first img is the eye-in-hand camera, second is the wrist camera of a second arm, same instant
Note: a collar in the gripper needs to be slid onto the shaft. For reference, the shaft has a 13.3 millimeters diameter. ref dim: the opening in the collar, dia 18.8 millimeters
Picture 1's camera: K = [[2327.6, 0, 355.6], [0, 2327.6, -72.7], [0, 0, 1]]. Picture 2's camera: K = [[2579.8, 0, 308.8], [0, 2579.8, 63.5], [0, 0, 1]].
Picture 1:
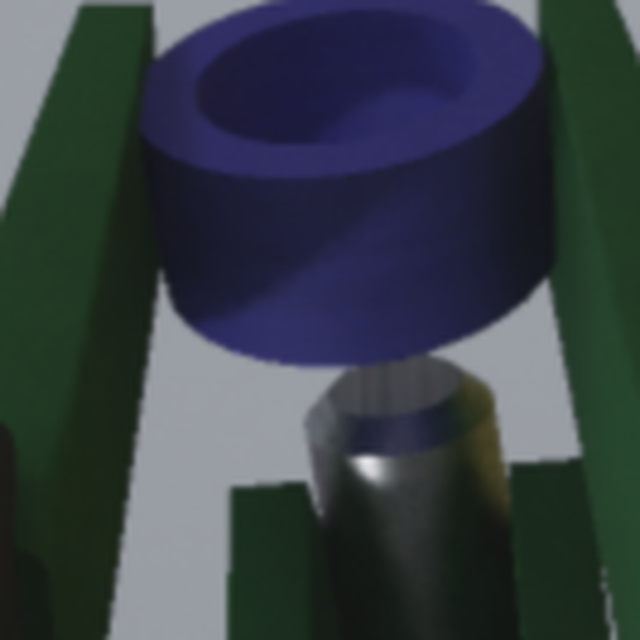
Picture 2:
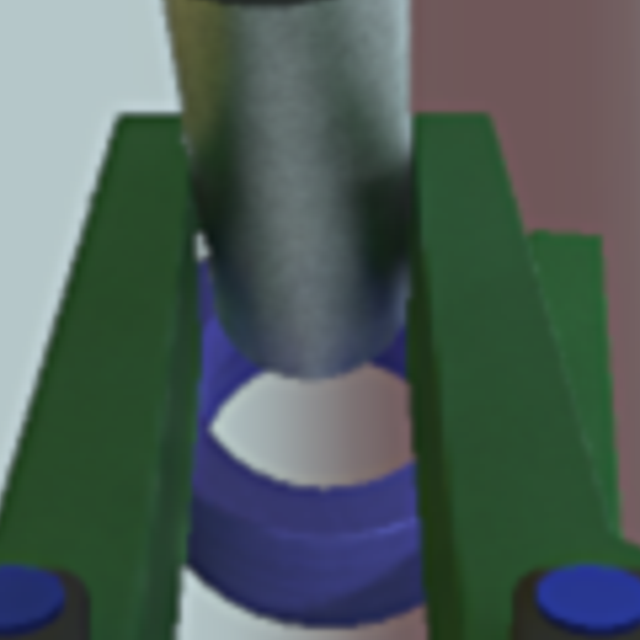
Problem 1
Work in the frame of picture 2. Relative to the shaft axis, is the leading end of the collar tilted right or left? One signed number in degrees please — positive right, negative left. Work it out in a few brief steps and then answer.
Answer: Leading end at (327, 369)
10 mm back along its center line: (327, 440)
If it were straight, that would be at (331, 421)
The difference has a component of 5.6 px left
At about 13.47 px/mm, that's 5.6 / 13.47 = 0.4 mm
Its back end leans asin(0.4 / 10) = 2° that way, so its leading end points right
So: 2

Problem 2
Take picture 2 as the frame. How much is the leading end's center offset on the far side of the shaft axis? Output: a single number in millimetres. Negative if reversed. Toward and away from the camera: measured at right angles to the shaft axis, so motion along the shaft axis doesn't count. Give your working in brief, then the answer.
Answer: Picture 2: leading end at (327, 369), shaft at (312, 300)
Picture 1: leading end at (362, 255), shaft at (394, 384)
Let g be the gap along the axis, d the offset away from picture 2's camera, and s the offset to the right in picture 2
s ≈ 0.6 mm
In picture 2 it looks 4.9 mm out along the axis: 0.41 g - 0.91 d = 4.9
In picture 1 it looks 8.8 mm out along the axis: 0.9 g + 0.43 d + 0.07 s = 8.8
Solving: g = 10.1 mm, d = -0.8 mm
So: -0.8

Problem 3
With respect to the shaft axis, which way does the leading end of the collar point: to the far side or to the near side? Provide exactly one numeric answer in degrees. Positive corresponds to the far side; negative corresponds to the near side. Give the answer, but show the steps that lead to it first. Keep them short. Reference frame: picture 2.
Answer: Leading end at (327, 369)
10 mm back along its center line: (327, 440)
If it were straight, that would be at (331, 421)
The difference has a component of 18.7 px to the near side
At about 12.66 px/mm, that's 18.7 / 12.66 = 1.5 mm
Its back end leans asin(1.5 / 10) = 9° that way, so its leading end points to the far side
So: 9
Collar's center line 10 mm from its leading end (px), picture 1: (343, 125)
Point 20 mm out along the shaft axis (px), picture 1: (350, 112)
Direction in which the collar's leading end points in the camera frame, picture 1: [0.13, 0.91, 0.39]
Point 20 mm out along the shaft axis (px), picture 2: (322, 411)
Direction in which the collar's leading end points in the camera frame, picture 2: [-0.01, -0.62, -0.79]
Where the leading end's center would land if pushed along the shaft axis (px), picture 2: (322, 311)
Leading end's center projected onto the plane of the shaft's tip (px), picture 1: (384, 390)
